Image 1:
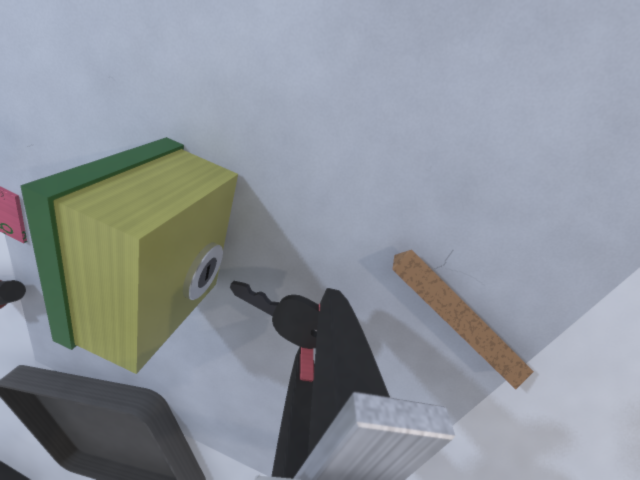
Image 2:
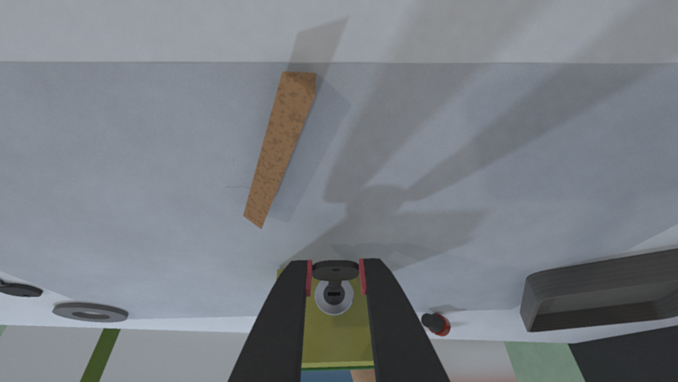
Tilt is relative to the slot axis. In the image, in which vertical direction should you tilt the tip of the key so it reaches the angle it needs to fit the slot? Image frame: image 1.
Down
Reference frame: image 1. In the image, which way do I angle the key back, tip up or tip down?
Tip down
